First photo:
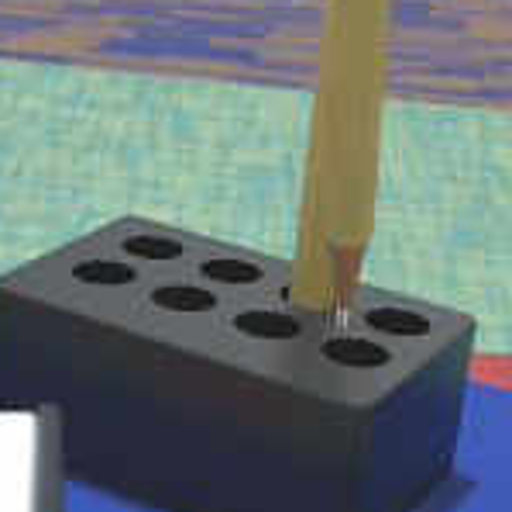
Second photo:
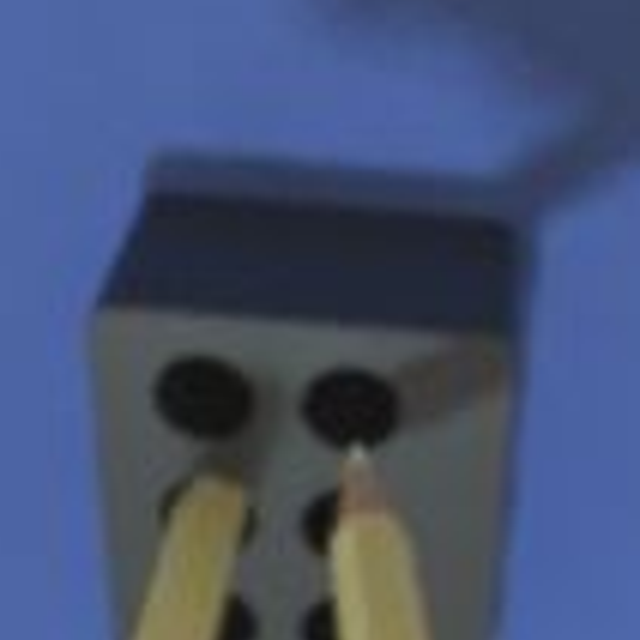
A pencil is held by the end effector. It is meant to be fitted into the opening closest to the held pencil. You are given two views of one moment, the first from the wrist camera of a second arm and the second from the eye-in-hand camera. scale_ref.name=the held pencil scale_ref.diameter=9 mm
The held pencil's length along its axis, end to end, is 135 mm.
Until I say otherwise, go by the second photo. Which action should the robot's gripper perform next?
Swing the pencil's back end 9.9° left, pivoting on its leading end. Move the pencil 3 mm to the near side. Then slide it straight in.
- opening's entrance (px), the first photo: [355, 352]
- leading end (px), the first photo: [342, 328]
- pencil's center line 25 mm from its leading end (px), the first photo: [349, 207]
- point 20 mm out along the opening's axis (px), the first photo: [370, 250]
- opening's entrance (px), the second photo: [351, 410]
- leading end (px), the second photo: [355, 448]
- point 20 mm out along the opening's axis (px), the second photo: [335, 502]
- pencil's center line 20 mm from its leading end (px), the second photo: [370, 545]
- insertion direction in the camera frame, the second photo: [0.00, -0.61, 0.79]
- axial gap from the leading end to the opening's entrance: 4 mm
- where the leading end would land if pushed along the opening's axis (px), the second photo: [358, 430]
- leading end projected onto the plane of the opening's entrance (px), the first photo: [339, 349]
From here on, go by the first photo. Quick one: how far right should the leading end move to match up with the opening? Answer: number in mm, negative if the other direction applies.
+3
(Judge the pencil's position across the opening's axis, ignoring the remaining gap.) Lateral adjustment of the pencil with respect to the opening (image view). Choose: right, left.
Right
